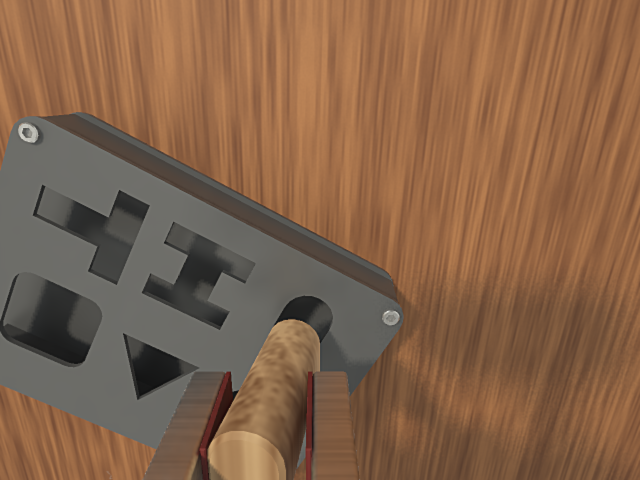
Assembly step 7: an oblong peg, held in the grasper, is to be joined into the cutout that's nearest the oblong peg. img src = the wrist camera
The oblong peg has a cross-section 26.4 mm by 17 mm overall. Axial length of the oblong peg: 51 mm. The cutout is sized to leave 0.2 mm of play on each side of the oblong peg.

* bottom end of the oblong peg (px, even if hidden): (294, 354)
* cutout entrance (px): (300, 328)
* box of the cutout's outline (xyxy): [269, 295, 332, 359]
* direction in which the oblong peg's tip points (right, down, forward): [0.15, -0.27, 0.95]
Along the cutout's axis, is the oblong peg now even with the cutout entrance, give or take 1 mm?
no
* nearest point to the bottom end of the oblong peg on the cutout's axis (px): (299, 344)
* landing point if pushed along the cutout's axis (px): (296, 338)
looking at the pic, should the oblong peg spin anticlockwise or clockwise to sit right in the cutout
clockwise
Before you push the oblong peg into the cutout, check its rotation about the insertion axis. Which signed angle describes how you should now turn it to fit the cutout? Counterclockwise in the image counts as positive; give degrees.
-29°
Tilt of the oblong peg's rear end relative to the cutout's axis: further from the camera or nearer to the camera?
nearer
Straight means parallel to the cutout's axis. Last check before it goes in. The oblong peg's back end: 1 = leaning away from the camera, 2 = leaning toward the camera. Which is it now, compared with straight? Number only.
2
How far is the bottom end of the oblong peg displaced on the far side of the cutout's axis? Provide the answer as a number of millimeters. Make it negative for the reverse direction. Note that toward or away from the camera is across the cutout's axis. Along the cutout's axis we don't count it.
4.0
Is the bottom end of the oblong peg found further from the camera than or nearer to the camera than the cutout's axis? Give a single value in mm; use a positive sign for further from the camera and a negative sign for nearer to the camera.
4.0
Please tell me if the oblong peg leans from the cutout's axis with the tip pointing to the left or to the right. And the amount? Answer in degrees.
right, 8°
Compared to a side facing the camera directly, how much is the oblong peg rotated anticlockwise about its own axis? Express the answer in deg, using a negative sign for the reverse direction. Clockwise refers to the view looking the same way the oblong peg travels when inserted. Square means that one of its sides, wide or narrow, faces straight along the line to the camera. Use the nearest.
18
